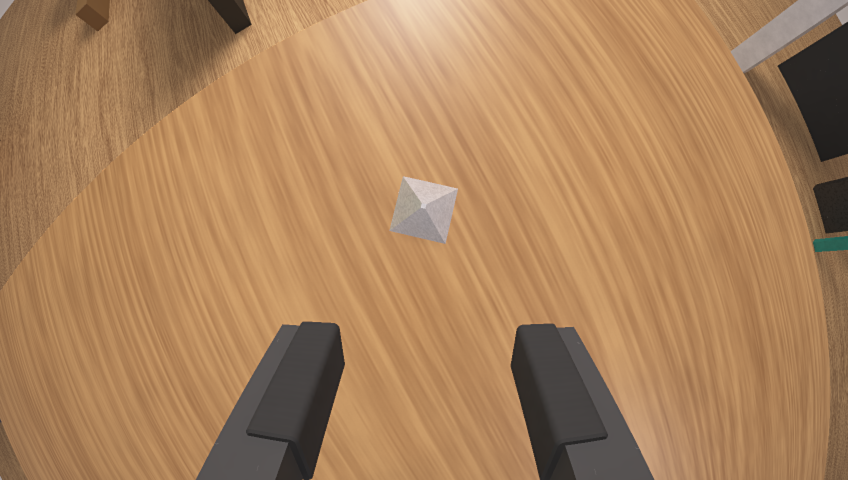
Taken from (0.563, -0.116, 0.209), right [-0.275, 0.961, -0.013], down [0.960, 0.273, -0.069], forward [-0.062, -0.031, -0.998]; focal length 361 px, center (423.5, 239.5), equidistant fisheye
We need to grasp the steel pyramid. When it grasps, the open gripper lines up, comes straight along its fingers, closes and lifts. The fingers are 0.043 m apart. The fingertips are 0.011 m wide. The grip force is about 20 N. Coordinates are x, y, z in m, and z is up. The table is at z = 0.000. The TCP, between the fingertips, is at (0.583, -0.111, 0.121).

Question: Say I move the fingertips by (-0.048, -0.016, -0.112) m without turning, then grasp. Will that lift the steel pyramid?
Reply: No

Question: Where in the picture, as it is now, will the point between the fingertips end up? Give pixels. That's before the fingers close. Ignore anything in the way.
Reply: (424, 212)
